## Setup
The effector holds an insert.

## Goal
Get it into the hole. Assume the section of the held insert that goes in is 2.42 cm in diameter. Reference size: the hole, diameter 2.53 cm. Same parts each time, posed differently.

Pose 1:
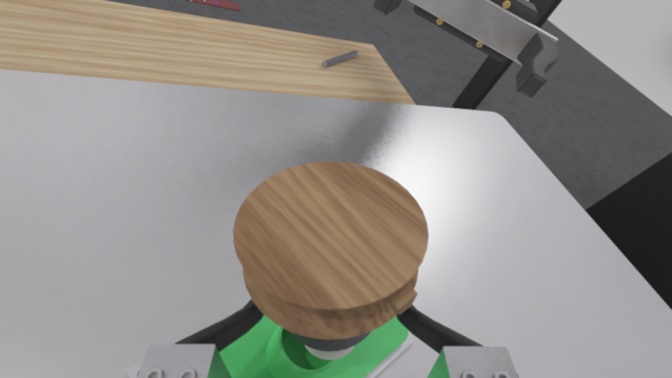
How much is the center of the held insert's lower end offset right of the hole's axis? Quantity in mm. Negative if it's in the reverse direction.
6.5
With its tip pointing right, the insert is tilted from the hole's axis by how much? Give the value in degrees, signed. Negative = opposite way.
19
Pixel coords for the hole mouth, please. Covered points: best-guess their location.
x=310, y=336
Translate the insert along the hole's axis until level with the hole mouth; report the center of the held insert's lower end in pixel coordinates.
x=325, y=335

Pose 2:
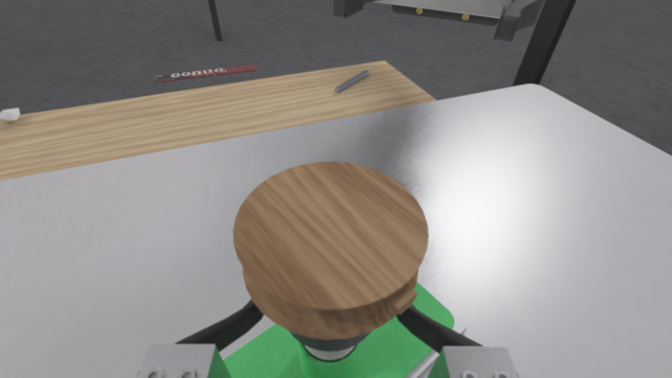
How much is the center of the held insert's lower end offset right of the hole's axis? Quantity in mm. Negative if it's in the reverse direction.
0.0
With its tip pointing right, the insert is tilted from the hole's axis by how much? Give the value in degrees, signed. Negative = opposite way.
0
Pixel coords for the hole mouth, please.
x=329, y=331
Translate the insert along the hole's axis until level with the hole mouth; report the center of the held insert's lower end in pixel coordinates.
x=329, y=331

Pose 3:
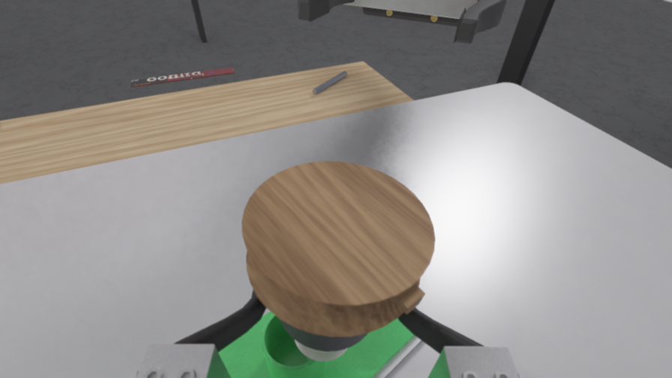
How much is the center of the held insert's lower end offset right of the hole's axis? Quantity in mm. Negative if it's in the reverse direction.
11.8
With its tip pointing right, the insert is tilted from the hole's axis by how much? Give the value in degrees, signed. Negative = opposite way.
-5
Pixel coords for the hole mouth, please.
x=294, y=334
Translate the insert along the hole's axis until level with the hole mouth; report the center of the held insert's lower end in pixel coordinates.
x=322, y=335

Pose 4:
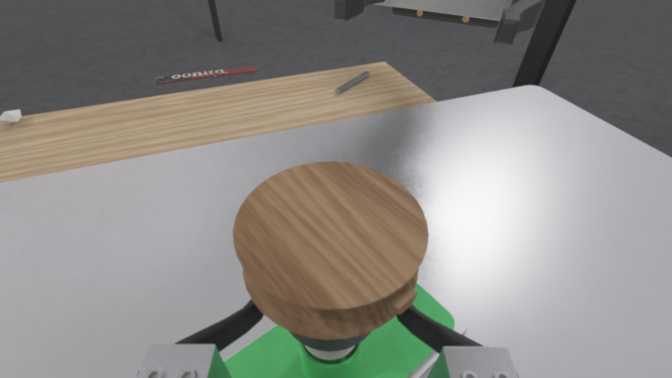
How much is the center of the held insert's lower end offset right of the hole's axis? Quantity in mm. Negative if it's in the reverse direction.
-0.4
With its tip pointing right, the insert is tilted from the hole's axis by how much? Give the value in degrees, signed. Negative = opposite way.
0
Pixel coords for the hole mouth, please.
x=330, y=333
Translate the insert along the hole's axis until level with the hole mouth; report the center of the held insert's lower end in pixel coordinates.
x=330, y=332
